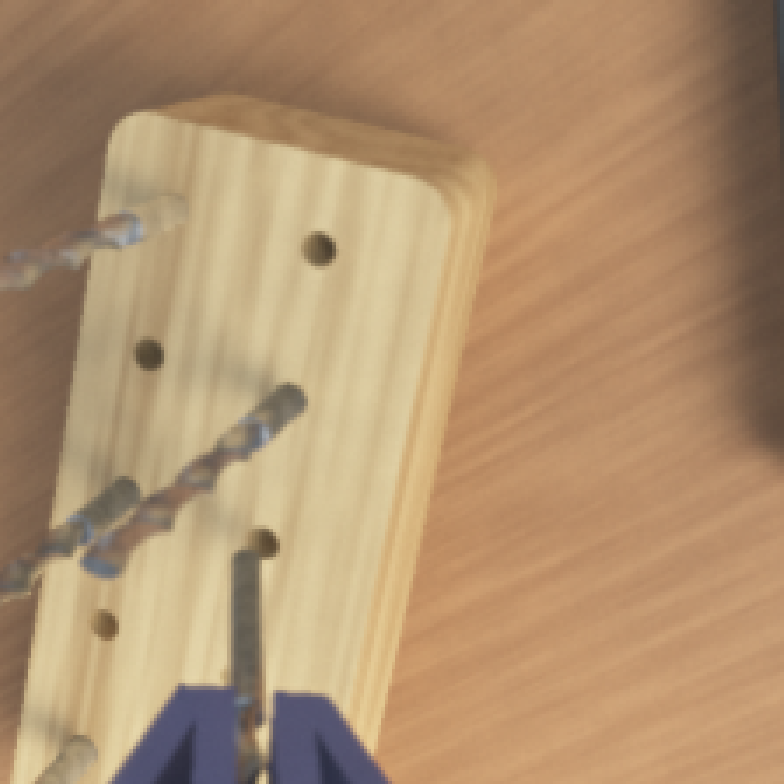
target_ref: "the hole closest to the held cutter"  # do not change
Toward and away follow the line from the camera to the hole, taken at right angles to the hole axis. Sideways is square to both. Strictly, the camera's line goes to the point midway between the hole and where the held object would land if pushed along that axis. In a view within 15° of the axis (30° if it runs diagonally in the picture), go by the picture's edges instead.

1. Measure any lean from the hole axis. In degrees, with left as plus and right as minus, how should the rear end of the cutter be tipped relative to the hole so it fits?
+20°
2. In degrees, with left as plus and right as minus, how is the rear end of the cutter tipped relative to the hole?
-20°
